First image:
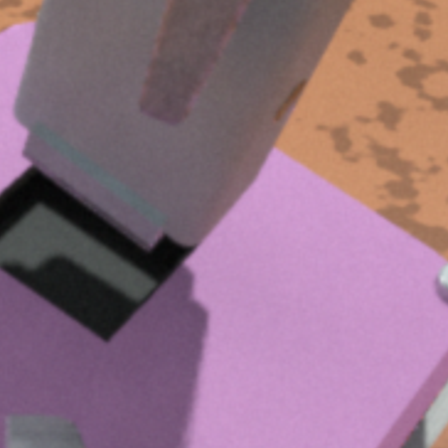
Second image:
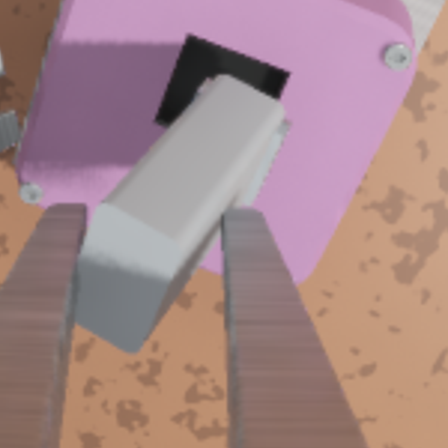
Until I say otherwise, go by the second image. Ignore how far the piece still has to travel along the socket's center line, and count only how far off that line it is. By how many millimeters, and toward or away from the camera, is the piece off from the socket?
1 mm away from the camera.
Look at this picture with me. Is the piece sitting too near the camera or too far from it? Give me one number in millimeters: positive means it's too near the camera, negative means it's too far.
-1 mm
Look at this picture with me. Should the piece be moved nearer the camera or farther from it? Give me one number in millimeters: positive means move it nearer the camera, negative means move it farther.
+1 mm
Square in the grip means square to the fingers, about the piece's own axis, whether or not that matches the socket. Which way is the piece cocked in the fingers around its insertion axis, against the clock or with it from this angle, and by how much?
With the clock, 18°
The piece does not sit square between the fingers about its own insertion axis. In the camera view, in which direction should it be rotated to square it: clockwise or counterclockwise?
Counterclockwise
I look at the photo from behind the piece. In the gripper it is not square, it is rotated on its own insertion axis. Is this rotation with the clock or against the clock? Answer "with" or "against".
with
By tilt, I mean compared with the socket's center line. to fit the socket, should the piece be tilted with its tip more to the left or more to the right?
left
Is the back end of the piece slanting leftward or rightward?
It slants leftward.
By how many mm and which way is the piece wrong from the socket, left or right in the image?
5 mm right
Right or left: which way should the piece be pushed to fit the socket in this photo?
It should be pushed to the left.
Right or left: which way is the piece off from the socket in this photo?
It's off to the right.
